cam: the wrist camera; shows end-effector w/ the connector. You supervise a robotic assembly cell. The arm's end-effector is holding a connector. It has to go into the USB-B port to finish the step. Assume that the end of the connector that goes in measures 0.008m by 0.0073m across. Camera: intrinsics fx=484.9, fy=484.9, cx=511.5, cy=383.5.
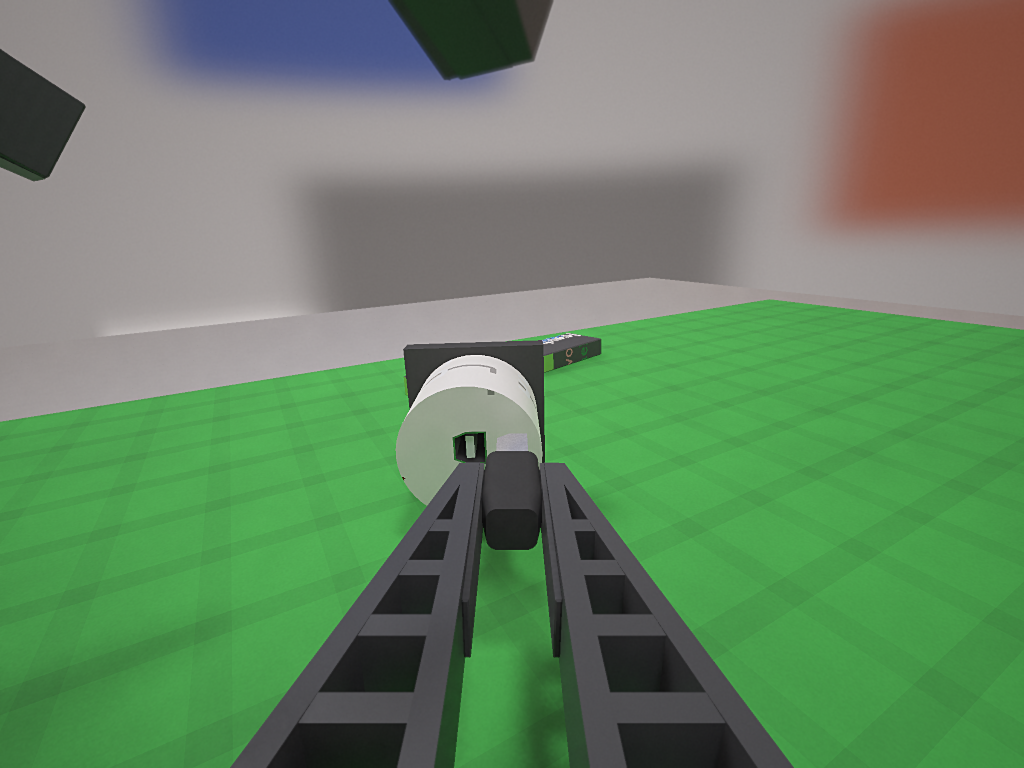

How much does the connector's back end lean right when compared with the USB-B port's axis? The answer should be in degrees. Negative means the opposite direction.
0
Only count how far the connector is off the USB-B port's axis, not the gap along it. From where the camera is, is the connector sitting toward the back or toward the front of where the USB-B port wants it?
front
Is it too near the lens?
Yes
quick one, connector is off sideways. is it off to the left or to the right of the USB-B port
to the right
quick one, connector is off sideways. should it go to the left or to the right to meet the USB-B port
to the left
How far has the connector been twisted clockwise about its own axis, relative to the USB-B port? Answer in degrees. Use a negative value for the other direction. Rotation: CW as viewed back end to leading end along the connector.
2
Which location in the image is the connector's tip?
[512, 448]
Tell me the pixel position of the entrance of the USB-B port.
[470, 448]
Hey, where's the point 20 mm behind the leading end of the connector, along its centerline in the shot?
[512, 490]
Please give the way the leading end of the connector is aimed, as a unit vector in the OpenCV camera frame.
[0.00, -0.31, 0.95]
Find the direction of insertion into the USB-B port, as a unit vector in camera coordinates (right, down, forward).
[0.00, -0.31, 0.95]
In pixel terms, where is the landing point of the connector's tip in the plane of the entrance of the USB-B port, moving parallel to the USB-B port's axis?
[512, 435]
